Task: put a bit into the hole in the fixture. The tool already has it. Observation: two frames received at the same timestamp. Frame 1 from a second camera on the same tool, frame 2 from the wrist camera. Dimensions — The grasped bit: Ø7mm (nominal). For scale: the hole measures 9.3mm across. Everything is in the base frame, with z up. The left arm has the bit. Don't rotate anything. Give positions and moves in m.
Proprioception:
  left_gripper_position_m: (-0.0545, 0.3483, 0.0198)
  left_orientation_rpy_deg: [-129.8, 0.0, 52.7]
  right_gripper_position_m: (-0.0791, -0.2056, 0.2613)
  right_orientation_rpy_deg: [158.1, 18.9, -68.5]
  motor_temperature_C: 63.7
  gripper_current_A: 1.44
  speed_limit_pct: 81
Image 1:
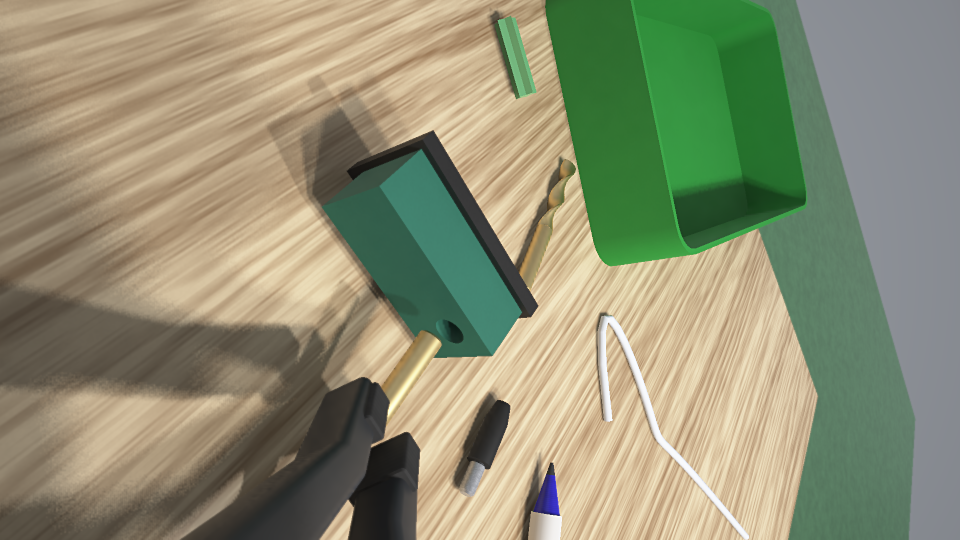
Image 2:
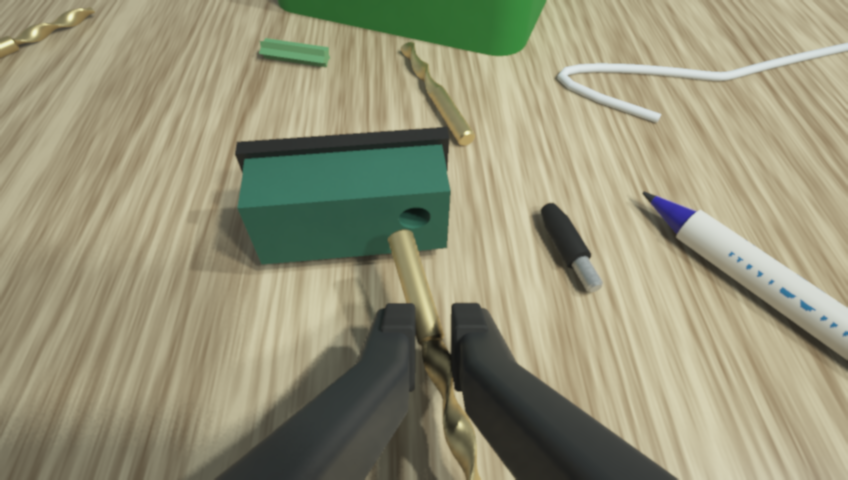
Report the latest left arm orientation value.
[-129.8, 0.0, 52.7]
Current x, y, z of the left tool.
(-0.0545, 0.3483, 0.0198)
